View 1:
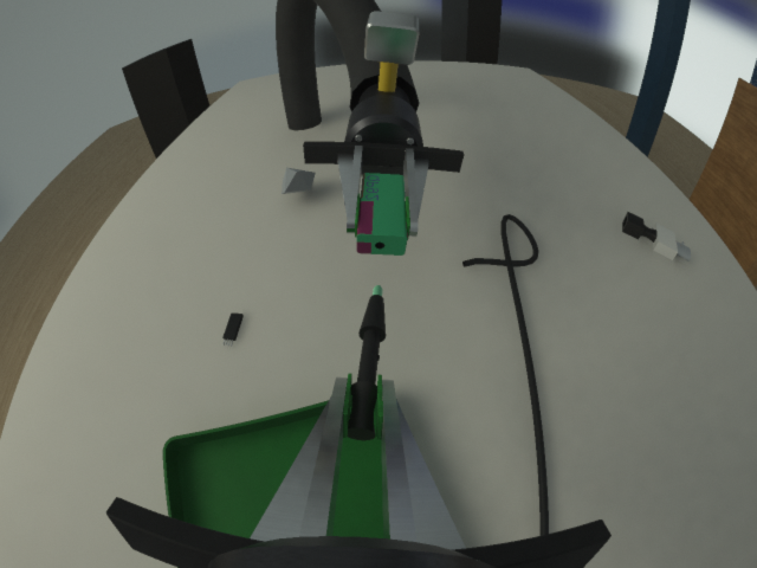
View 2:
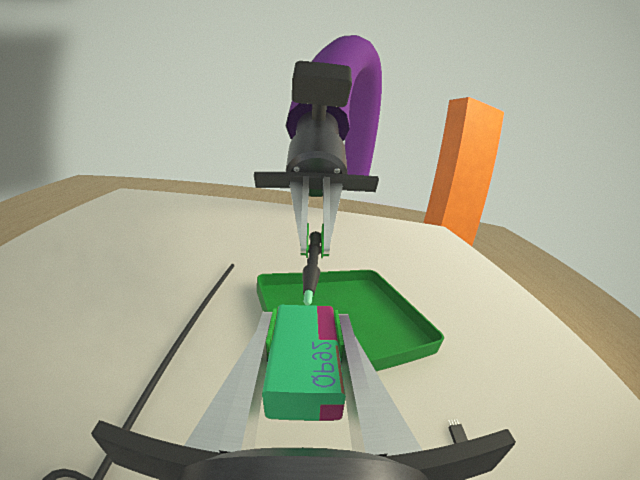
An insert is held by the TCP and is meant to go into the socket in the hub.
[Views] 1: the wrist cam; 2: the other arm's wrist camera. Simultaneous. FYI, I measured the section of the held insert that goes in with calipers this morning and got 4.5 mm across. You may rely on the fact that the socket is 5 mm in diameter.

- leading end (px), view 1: (378, 286)
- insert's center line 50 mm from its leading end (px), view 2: (313, 254)

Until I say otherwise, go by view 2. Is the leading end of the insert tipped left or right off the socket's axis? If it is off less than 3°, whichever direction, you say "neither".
left

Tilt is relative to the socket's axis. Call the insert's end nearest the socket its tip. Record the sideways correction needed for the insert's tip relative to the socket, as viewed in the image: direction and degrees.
Right, 4°
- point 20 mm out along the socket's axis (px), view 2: (307, 298)
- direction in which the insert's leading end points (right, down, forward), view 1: [0.08, -0.65, 0.76]
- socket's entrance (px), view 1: (379, 245)
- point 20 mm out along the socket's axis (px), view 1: (379, 277)
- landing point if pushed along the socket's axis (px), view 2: (307, 327)
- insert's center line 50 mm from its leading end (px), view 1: (367, 375)
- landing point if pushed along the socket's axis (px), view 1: (379, 251)
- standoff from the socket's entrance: 22.3 mm

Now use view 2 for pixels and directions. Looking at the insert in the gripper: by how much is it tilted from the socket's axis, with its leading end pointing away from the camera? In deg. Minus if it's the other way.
13

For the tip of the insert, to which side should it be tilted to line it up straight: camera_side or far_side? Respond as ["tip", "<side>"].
["tip", "camera_side"]
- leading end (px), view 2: (307, 303)
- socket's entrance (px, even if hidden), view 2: (307, 319)
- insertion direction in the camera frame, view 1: [0.02, -0.81, 0.59]

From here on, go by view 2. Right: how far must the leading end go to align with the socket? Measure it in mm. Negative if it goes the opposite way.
0.1

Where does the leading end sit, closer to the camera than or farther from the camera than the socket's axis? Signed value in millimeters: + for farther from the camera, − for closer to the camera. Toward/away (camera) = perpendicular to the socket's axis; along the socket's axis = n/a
4.7

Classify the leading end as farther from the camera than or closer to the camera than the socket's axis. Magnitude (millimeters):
farther, 4.7 mm

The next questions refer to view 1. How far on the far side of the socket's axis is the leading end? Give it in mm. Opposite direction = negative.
4.7

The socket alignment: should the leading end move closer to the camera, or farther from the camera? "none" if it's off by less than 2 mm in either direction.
closer
